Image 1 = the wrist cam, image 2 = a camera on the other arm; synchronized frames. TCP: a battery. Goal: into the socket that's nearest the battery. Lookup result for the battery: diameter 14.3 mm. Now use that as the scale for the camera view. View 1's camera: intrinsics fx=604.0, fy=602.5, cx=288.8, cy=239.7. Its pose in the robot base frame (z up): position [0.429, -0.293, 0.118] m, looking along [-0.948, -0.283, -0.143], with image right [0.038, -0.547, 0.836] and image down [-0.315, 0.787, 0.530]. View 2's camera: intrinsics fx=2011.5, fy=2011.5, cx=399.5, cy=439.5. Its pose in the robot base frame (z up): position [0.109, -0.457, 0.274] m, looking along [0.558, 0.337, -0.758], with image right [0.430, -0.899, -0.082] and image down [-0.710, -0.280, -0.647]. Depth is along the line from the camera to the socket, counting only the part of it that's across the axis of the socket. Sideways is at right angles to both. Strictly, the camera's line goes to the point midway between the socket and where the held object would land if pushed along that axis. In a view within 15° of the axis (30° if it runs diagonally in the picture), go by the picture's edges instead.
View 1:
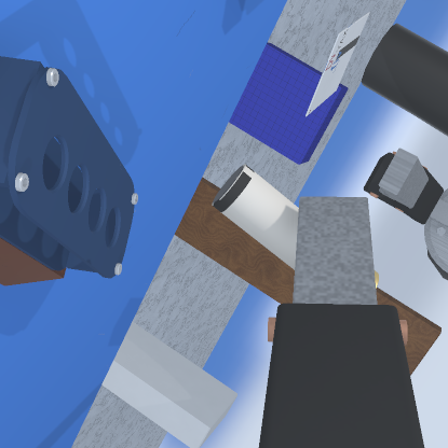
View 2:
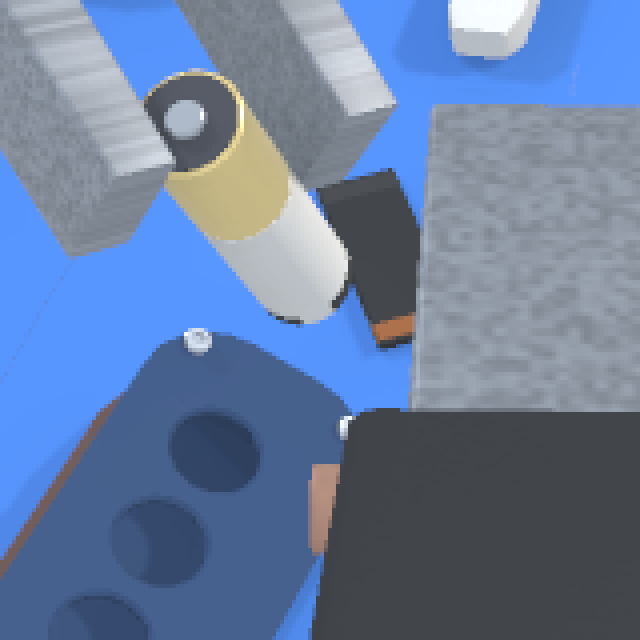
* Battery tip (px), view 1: (227,184)
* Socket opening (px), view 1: (56,163)
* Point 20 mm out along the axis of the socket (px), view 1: (127,174)
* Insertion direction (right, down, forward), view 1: [-0.99, -0.14, 0.03]
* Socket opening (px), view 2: (216,450)
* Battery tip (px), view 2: (305,279)
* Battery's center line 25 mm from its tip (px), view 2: (251,207)
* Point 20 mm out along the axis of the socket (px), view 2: (247,387)
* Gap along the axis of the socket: 47.9 mm
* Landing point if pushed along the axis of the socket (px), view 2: (224,440)
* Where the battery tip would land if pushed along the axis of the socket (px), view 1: (53,159)

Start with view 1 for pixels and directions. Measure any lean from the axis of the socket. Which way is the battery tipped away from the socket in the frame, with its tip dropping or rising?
rising

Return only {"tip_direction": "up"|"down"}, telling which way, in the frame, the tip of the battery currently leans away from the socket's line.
{"tip_direction": "up"}

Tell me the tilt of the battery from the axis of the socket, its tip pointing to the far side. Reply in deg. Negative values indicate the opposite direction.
-16.2

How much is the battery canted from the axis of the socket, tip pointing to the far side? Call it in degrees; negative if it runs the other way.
-16.2

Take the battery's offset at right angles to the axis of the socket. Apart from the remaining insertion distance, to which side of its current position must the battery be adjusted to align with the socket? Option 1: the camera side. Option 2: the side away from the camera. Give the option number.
2

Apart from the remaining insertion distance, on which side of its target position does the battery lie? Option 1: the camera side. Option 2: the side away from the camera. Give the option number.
1
